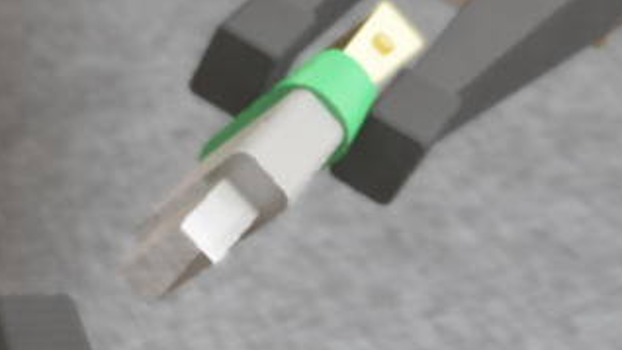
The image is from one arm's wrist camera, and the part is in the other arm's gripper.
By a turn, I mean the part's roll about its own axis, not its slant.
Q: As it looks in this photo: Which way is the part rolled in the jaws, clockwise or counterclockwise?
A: clockwise

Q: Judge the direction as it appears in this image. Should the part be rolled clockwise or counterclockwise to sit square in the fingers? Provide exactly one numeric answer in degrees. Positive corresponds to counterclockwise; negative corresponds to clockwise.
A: 20
